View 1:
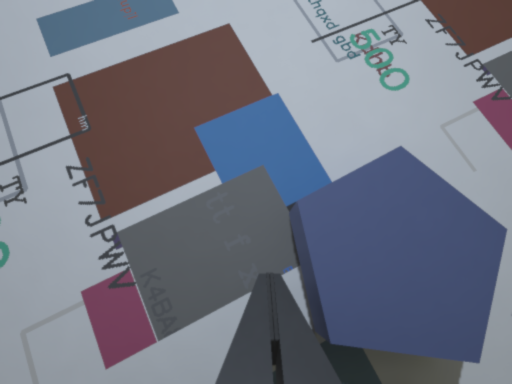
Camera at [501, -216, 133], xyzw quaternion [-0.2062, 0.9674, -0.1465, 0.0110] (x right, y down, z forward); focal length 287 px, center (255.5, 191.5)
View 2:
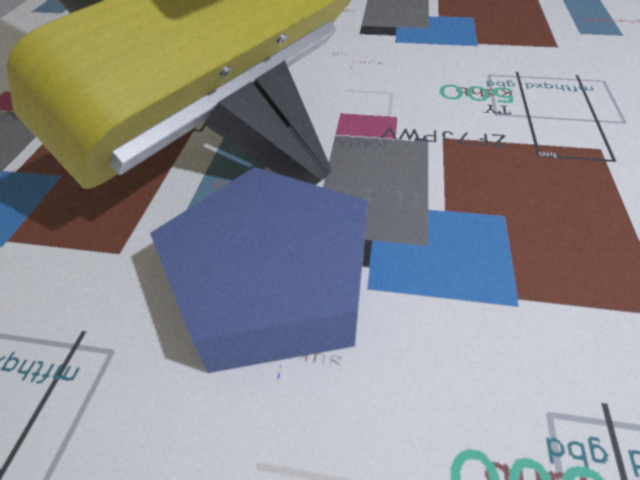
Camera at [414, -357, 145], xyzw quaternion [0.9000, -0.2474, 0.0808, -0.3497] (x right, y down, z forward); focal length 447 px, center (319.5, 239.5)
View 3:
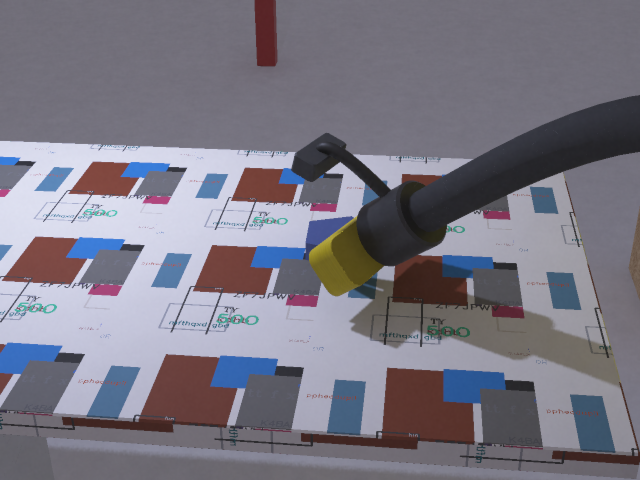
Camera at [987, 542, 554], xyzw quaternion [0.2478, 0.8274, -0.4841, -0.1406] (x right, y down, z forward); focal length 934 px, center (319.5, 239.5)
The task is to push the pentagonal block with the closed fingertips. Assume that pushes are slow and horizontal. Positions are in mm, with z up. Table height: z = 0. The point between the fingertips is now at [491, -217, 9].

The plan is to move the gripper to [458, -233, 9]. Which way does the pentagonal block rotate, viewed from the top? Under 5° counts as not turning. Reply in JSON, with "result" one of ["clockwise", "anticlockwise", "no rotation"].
{"result": "anticlockwise"}

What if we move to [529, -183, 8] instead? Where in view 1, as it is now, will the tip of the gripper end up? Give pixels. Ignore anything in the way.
[145, 329]
